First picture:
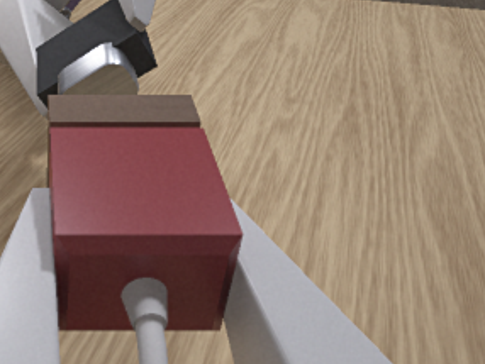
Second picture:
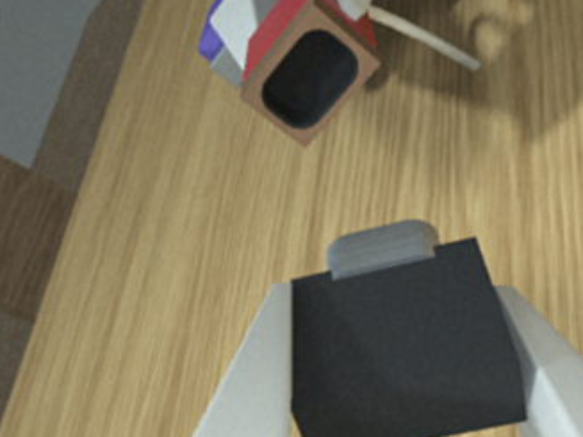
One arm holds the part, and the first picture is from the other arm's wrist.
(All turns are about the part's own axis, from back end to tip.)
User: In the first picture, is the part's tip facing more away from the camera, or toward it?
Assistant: Toward

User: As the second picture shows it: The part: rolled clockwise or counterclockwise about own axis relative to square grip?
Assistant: Counterclockwise
